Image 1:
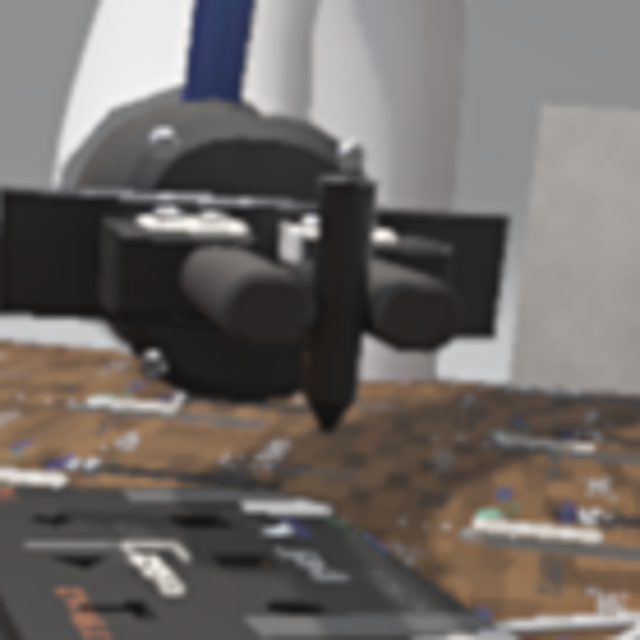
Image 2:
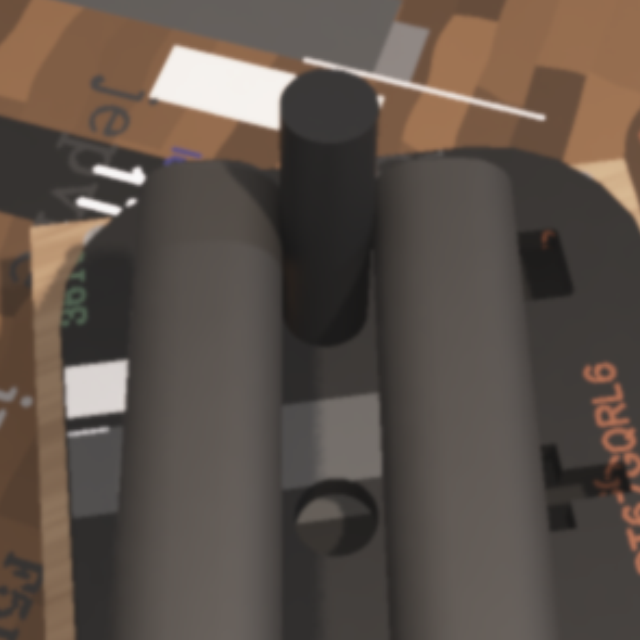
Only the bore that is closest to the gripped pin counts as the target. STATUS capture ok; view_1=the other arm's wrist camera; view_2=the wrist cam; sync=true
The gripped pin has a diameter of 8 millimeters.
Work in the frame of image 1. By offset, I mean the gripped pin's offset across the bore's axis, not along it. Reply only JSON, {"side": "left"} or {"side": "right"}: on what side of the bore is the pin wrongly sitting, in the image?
{"side": "right"}
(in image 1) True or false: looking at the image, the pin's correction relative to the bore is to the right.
False
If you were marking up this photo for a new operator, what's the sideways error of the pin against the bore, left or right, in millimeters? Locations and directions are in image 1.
Right, 2.3 mm
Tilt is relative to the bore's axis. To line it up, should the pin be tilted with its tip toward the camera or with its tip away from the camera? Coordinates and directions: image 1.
Tilt it 2° with its tip toward the camera.
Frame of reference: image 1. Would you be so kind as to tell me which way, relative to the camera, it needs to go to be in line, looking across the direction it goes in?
Away from the camera
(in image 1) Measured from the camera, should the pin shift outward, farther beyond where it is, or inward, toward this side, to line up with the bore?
Outward
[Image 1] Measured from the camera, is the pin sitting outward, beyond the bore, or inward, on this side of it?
Inward
